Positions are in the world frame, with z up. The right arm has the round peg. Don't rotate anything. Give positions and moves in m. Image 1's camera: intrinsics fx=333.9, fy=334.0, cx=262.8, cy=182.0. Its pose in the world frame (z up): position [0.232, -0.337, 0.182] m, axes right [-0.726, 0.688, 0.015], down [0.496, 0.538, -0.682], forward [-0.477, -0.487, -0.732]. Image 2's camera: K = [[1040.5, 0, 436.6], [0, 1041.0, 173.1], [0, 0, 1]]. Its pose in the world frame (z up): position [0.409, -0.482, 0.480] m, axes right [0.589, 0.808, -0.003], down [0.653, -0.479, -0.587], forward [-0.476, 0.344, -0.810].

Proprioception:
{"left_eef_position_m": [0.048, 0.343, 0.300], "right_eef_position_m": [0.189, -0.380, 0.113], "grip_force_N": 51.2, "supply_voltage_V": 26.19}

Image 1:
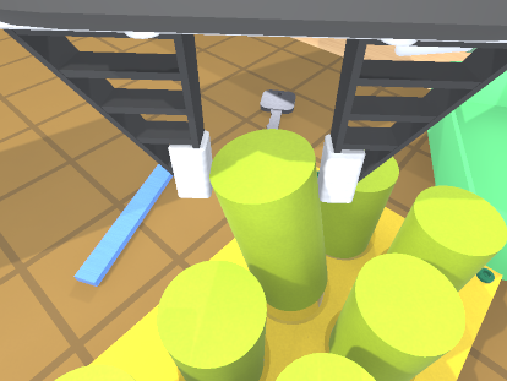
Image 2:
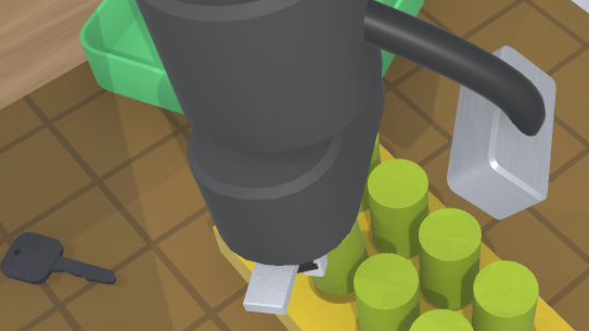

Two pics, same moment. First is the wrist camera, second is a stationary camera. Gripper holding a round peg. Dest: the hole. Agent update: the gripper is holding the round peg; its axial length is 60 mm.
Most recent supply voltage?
26.19 V
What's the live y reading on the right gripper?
-0.380
